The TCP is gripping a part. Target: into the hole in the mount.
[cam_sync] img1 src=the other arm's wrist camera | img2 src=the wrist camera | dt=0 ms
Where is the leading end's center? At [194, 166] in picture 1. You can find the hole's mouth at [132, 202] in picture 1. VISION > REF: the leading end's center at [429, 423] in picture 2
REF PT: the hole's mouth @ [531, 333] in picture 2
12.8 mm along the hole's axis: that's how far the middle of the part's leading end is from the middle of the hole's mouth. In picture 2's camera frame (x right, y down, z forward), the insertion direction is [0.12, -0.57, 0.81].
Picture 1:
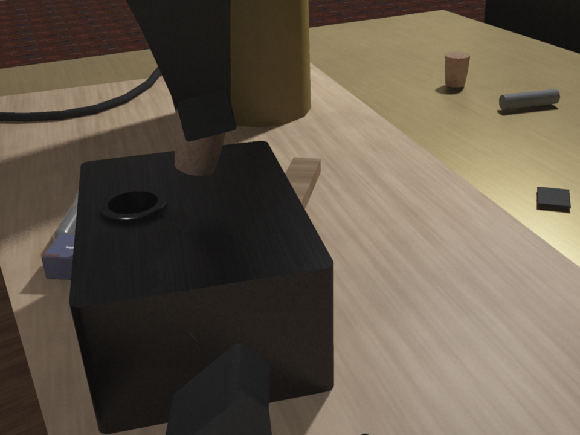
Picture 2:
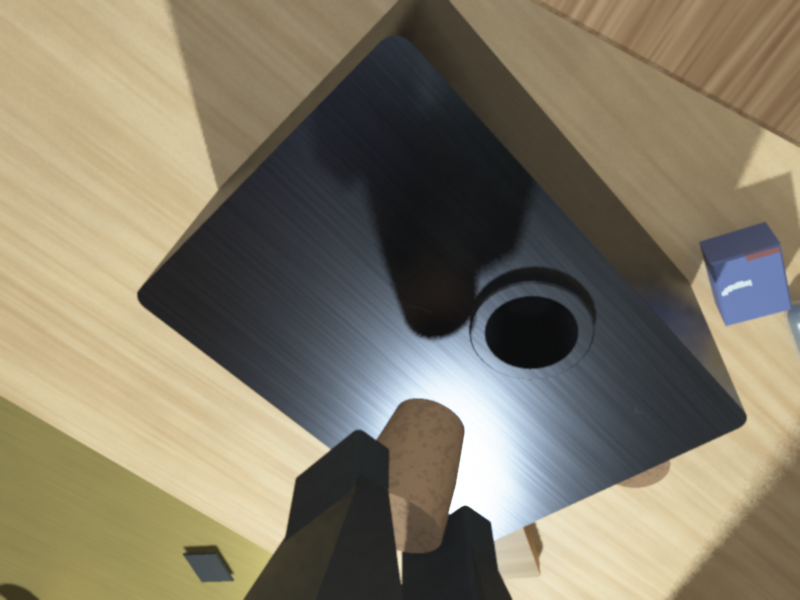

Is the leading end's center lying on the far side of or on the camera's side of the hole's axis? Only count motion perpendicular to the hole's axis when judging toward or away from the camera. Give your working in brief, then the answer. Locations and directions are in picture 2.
Picture 2: leading end at [429, 423], hole at [531, 333]
Picture 1: leading end at [194, 166], hole at [132, 202]
Let g be the gap along the axis, d the offset away from picture 2's camera, and s the offset to the right in picture 2
s ≈ -20.1 mm
In picture 2 it looks 17.3 mm out along the axis: 0.61 g + 0.79 d + 0.09 s = 17.3
In picture 1 it looks 9.9 mm out along the axis: 0.9 g + 0.32 d + 0.31 s = 9.9
Solving: g = 12.9 mm, d = 14.3 mm
Final answer: Far side
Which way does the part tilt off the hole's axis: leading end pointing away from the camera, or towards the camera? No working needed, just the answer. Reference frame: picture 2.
Towards
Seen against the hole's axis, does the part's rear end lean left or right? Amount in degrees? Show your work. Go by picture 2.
Leading end at [429, 423]
20 mm back along its center line: [398, 505]
If it were straight, that would be at [420, 502]
The difference has a component of 23.3 px left
At about 5.41 px/mm, that's 23.3 / 5.41 = 4.3 mm
Its rear end leans asin(4.3 / 20) = 12° that way, so its leading end points right
Final answer: 12 degrees left
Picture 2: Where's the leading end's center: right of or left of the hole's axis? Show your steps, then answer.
Leading end at [429, 423], hole at [531, 333]
Gap along the axis ≈ 12.8 mm
Pushed straight in, it lands at [434, 381]
Its miss has a component of 94.4 px left
Scale that way ≈ 4.69 px/mm
Offset = 94.4 / 4.69 = 20.1 mm
Final answer: Left
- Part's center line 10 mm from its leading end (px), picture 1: [198, 142]
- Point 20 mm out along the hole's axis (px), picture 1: [125, 153]
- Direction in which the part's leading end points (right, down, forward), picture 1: [-0.21, 0.85, 0.48]
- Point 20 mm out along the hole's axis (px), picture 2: [535, 401]
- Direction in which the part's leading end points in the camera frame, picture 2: [0.33, -0.63, 0.70]
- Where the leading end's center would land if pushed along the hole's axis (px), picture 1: [198, 196]
